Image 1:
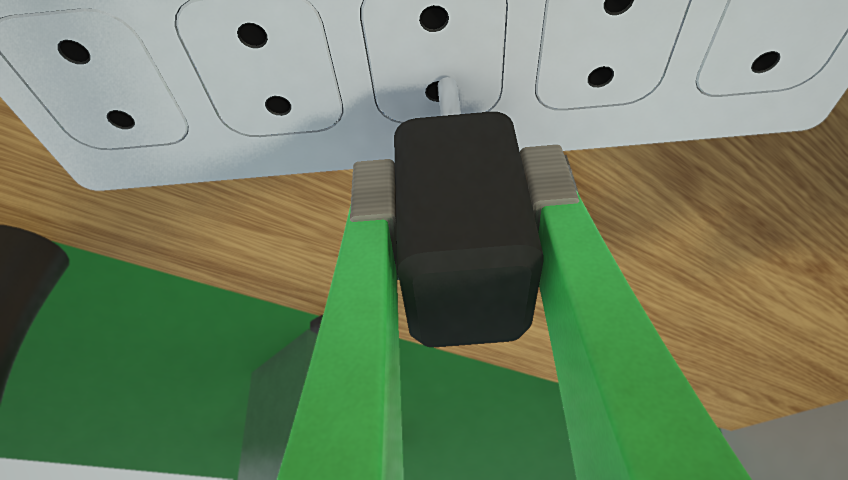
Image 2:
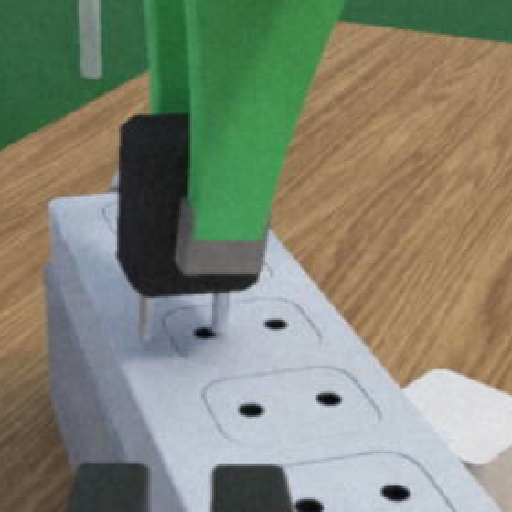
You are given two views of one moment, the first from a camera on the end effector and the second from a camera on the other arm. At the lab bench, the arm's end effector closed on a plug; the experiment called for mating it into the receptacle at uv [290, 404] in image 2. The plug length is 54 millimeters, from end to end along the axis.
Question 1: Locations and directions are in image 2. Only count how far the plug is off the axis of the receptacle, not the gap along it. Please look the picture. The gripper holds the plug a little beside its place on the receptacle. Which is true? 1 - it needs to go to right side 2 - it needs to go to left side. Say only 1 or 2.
1
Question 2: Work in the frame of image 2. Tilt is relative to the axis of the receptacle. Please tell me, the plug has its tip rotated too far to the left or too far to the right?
Too far to the left.
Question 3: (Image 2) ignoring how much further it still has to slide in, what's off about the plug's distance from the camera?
it's too far
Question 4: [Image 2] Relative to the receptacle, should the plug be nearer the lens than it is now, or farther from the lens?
Nearer
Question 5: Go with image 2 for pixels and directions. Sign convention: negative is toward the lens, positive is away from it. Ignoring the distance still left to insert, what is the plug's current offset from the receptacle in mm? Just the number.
29.1
